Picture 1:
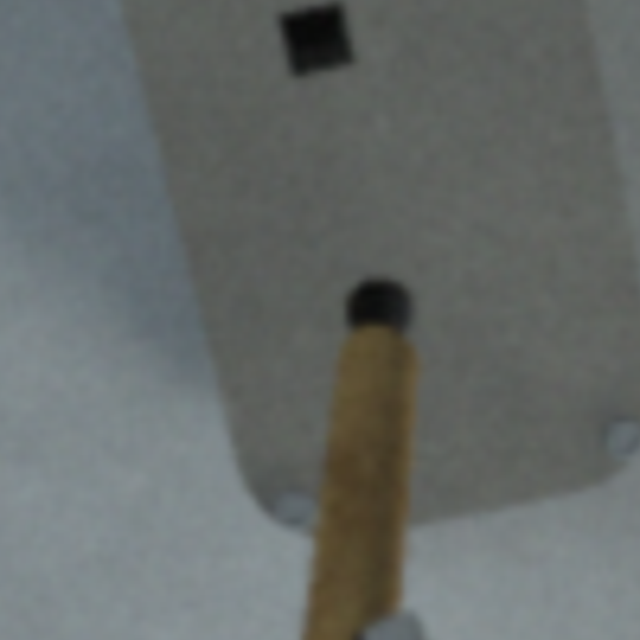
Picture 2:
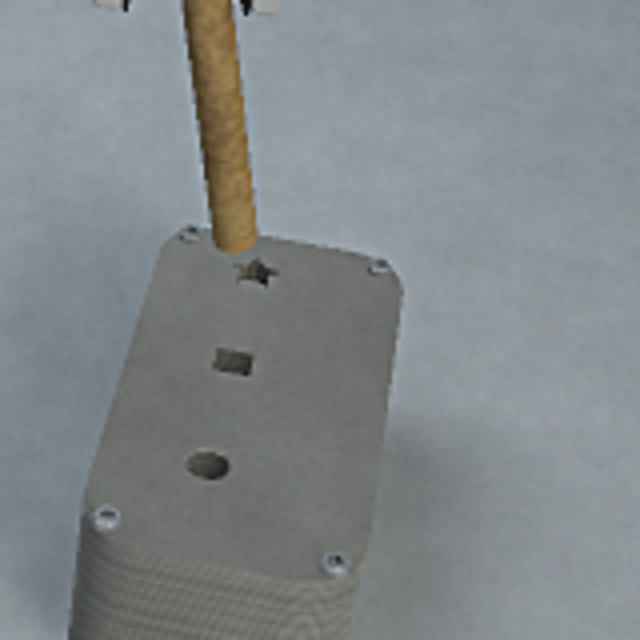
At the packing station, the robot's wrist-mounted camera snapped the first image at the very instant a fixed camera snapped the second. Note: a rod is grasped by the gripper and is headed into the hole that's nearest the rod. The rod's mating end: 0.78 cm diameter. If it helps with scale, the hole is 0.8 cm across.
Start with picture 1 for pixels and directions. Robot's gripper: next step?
Tilt the rod's back end 5.7 deg right and 17.5 deg up in the image, pivoting on its tip. Shift the rod 2.9 mm right and 5.1 mm down in the image. Then push it straight in.
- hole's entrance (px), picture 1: (379, 311)
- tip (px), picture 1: (378, 361)
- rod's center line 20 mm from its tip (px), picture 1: (366, 478)
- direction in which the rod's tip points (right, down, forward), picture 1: [0.11, -0.67, 0.73]
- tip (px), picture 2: (235, 236)
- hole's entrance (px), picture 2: (208, 463)
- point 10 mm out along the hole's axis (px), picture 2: (214, 421)
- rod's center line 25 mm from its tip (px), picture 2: (222, 132)
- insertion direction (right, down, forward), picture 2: [-0.07, 0.80, 0.59]
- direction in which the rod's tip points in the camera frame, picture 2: [0.15, 0.64, 0.75]
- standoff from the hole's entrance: 45.7 mm
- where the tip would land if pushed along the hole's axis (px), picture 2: (204, 443)
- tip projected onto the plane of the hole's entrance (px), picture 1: (355, 267)
